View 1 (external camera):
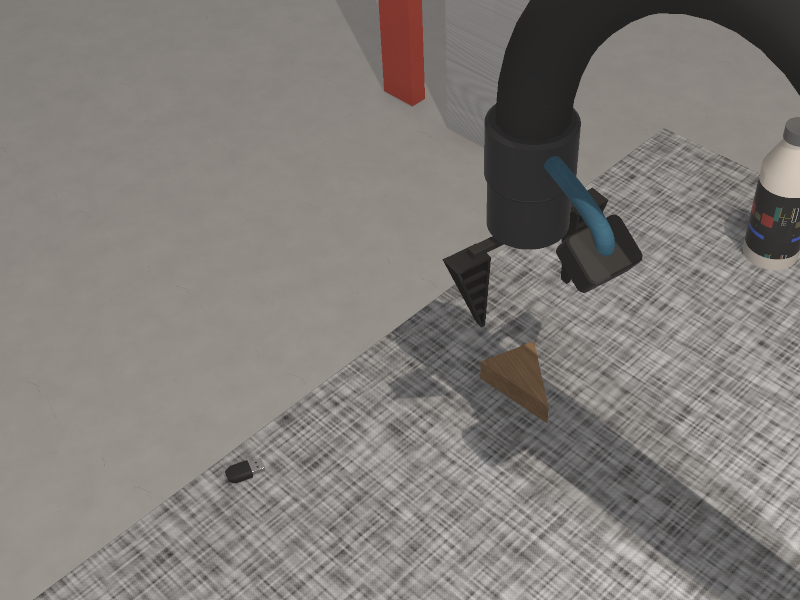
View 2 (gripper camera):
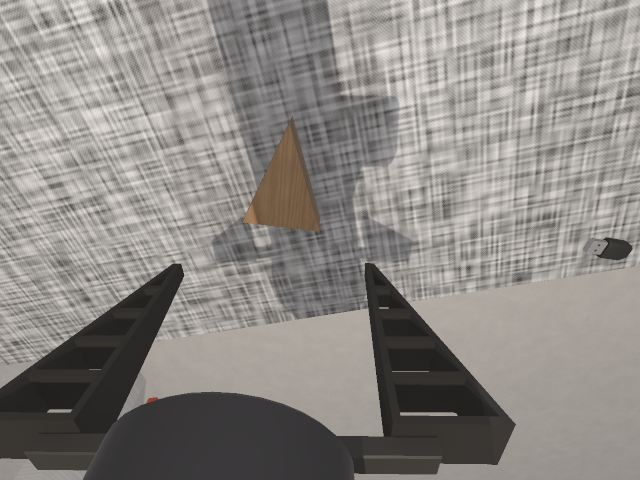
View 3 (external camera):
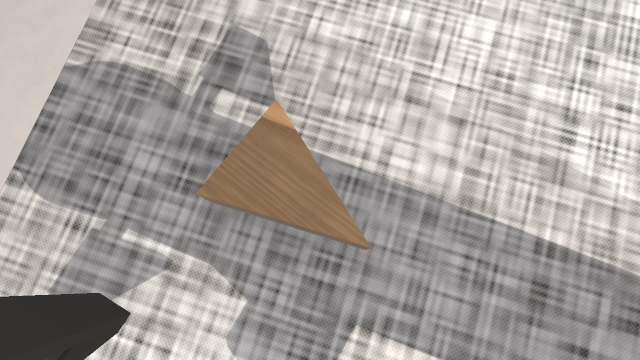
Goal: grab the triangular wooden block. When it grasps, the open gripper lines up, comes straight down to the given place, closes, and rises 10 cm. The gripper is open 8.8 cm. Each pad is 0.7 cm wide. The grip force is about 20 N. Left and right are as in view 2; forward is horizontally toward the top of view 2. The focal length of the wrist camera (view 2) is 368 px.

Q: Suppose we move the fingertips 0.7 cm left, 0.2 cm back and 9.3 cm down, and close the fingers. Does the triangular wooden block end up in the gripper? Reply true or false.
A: false
